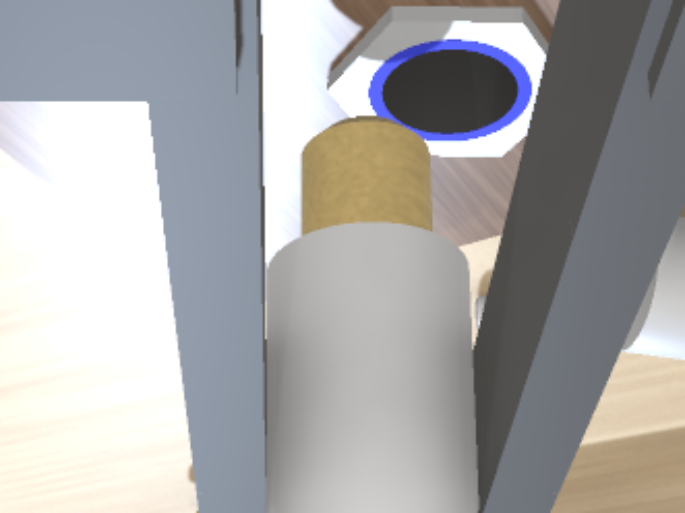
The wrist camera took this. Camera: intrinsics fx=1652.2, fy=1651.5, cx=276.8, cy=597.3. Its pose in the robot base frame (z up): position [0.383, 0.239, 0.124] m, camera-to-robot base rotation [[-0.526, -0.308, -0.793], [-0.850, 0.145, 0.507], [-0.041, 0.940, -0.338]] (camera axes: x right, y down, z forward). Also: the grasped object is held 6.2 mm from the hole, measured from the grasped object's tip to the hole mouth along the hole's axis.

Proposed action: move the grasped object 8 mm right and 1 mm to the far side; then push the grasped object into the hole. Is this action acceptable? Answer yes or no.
No. Tilt the grasped object's tail end 2 deg left, pivoting on its tip. Then make that move, and slide it straight in.
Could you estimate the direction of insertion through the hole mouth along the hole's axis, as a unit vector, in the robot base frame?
[0.00, 0.00, -1.00]
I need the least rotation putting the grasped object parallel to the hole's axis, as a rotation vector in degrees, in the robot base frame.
[-1, 3, 0]
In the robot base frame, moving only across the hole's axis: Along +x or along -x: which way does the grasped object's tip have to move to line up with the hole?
-x
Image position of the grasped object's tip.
(365, 142)
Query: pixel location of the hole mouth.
(449, 92)
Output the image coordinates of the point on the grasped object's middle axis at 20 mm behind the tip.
(368, 334)
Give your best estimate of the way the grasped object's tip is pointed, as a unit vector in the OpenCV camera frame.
[0.00, -0.95, 0.31]
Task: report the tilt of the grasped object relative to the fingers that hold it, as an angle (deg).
90 deg
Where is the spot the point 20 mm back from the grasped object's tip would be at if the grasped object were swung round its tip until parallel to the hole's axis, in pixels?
(359, 331)
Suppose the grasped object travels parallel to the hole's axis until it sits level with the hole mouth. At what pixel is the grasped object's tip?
(366, 86)
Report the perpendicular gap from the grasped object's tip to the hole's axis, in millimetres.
8 mm
